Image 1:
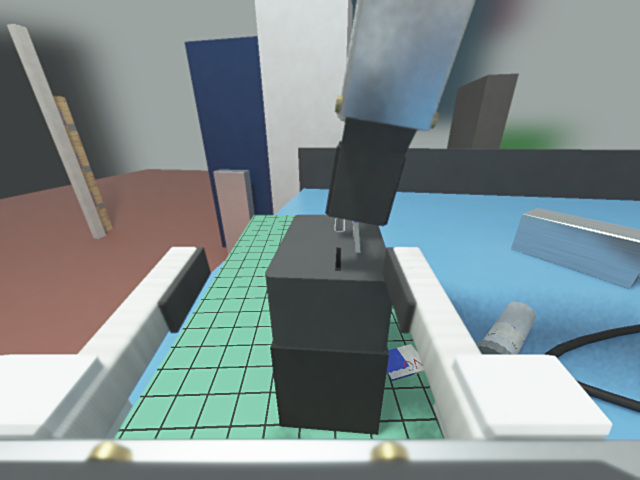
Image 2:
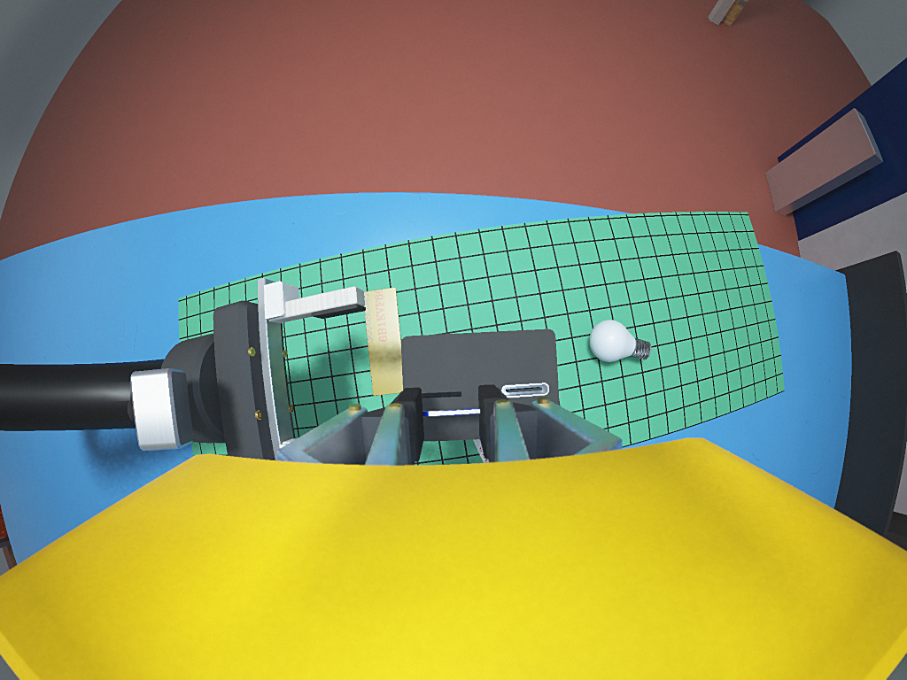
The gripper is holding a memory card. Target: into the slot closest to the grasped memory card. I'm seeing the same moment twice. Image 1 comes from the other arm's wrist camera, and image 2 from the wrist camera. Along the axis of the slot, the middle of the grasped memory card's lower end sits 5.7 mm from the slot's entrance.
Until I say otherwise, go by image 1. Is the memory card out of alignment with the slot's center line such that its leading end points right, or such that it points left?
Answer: right
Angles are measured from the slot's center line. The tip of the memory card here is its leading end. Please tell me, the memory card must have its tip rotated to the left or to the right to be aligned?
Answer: To the left.
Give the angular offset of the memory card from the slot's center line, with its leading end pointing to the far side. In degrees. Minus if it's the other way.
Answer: -16.6
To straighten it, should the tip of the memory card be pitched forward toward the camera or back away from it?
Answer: The tip should be pitched back away from the camera.
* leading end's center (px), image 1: (357, 248)
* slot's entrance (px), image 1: (338, 258)
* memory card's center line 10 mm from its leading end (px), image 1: (355, 227)
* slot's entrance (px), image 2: (438, 395)
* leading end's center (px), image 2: (439, 412)
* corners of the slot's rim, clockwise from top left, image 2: (416, 393), (461, 391), (461, 396), (416, 398)
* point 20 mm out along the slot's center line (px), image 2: (436, 397)
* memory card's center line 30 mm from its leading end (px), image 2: (453, 412)
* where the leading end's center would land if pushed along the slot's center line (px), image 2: (439, 411)
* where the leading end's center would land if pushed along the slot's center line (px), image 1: (356, 258)
